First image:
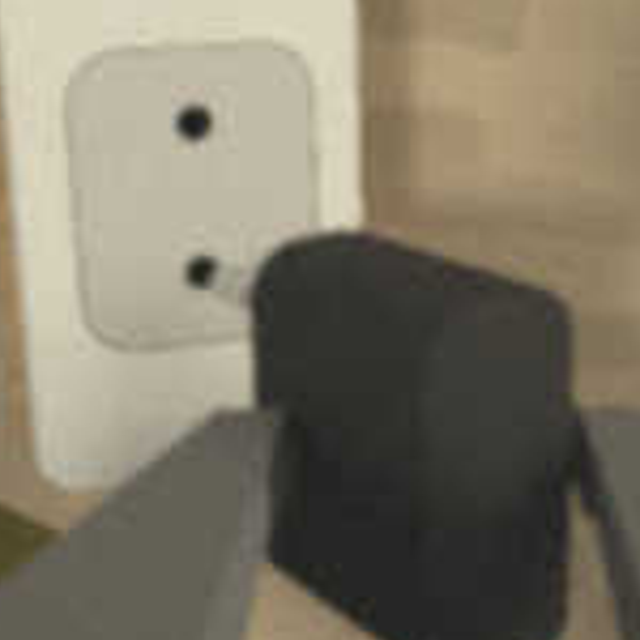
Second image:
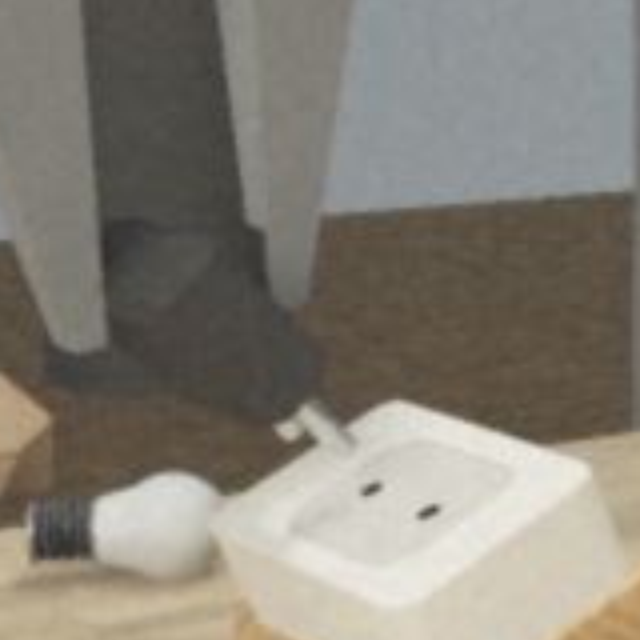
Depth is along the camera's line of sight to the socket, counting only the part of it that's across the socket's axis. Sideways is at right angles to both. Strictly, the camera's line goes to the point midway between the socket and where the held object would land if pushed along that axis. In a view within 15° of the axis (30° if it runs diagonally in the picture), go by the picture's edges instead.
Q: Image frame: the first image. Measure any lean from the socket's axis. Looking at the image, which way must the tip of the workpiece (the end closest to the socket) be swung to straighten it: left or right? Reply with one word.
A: right

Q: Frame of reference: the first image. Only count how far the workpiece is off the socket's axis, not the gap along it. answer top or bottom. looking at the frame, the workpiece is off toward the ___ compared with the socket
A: bottom

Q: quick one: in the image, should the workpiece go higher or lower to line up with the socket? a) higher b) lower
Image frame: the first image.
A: a

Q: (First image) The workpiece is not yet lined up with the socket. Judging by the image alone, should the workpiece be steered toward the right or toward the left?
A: Toward the left
